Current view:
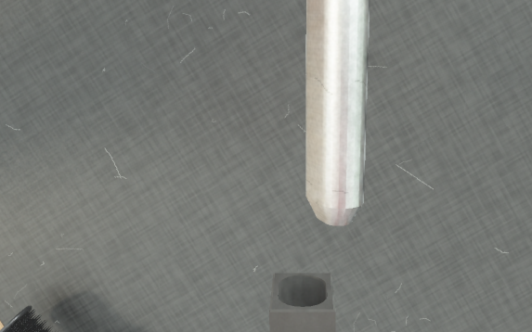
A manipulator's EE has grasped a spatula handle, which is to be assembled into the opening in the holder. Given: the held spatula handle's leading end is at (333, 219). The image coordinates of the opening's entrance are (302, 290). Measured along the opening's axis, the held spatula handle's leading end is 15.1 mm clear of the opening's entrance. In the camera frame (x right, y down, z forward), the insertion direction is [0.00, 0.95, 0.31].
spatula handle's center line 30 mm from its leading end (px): (336, 50)
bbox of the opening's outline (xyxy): [277, 275, 327, 306]
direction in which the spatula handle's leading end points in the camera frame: [0.00, 0.95, 0.30]
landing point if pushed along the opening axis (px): (332, 294)

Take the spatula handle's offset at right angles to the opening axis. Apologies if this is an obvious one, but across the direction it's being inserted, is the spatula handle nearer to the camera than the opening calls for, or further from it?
nearer

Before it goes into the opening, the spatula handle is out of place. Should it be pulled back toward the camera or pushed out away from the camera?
Pushed out

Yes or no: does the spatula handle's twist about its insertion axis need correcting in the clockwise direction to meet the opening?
Yes

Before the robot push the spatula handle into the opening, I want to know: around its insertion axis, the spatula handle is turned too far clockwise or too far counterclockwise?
Too far counterclockwise
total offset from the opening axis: 0.006 m
